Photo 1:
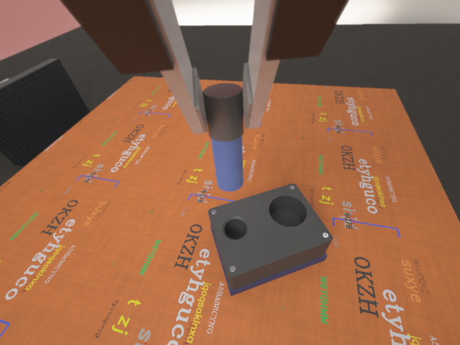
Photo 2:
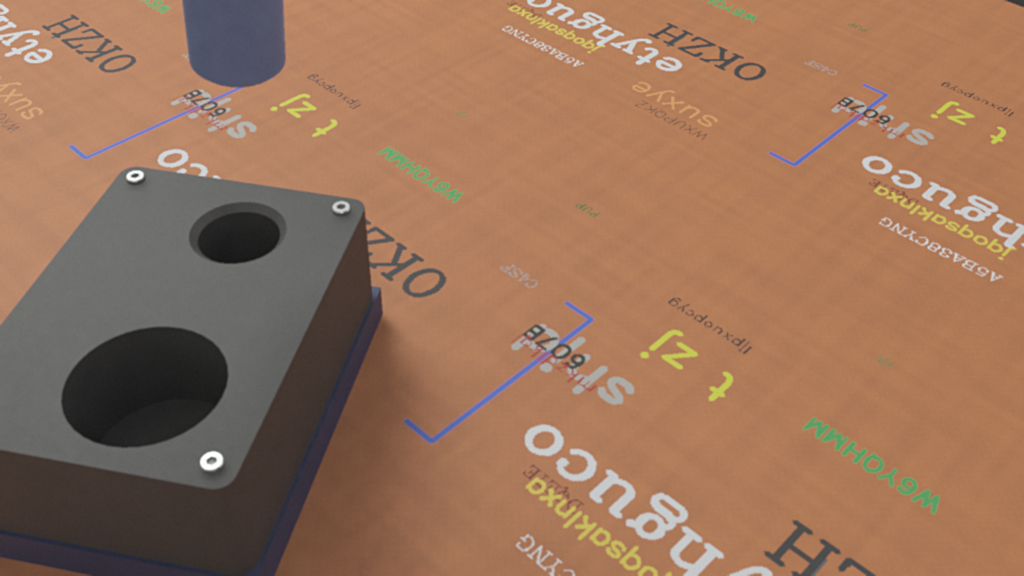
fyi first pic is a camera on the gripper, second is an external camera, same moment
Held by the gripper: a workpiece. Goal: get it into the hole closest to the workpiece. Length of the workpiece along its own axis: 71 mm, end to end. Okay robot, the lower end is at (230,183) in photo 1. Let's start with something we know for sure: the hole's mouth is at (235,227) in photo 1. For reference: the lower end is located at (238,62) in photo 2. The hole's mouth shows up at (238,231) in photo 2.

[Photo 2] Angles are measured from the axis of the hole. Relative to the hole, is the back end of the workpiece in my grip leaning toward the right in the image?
Yes
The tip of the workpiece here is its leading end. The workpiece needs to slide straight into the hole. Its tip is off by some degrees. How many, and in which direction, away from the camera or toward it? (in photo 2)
5 degrees, away from the camera.
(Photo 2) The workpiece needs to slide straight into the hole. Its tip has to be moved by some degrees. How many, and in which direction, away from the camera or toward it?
5 degrees, toward the camera.
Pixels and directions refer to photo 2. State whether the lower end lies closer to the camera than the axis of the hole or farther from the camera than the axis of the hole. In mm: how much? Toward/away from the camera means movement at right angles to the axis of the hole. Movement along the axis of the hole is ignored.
5.4 mm closer
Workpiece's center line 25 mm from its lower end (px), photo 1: (228,156)
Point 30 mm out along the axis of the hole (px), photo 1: (233,208)
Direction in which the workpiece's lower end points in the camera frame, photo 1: [0.06, 0.76, 0.64]
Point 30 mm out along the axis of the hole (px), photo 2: (218,131)
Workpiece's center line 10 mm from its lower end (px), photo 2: (234,21)
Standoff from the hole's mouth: 50.2 mm
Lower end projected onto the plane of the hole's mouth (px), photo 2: (268,241)
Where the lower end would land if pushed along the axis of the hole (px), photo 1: (233,219)
